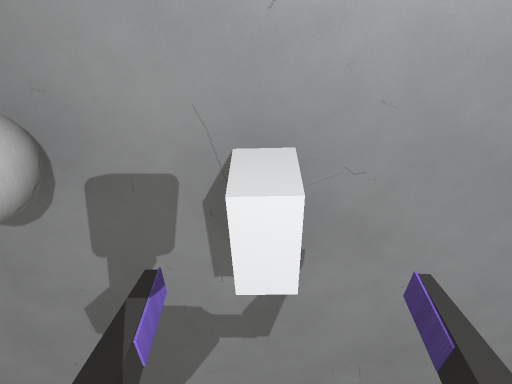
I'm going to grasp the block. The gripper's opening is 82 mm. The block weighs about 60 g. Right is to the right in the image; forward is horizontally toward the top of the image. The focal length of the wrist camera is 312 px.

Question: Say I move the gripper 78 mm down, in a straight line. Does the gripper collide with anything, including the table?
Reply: Yes.

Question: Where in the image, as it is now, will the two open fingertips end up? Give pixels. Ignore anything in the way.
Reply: (200, 163) and (352, 166)

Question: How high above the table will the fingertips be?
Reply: -13 mm

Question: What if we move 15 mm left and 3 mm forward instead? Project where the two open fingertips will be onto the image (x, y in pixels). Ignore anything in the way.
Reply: (118, 273) and (365, 277)

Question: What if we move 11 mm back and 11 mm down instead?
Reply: (176, 274) and (388, 277)

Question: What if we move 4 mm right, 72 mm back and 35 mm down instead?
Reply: (208, 313) and (354, 315)

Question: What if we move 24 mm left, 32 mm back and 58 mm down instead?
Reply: (156, 233) and (305, 235)
